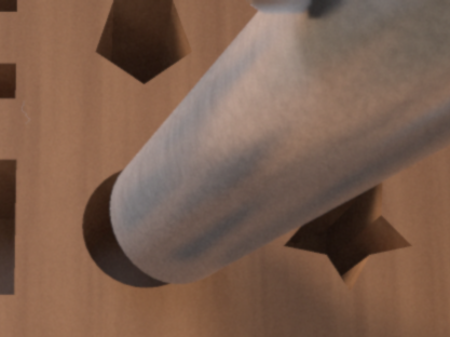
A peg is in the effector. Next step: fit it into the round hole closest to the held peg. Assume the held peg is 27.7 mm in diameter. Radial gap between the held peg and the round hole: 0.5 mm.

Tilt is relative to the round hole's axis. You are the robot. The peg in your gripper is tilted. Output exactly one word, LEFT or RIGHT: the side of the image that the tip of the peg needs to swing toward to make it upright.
RIGHT
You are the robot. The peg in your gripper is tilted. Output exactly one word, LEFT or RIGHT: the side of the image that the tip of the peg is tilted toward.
LEFT
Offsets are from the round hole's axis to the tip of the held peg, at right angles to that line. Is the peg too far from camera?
No
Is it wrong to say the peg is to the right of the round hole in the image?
No
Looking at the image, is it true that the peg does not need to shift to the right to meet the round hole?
Yes
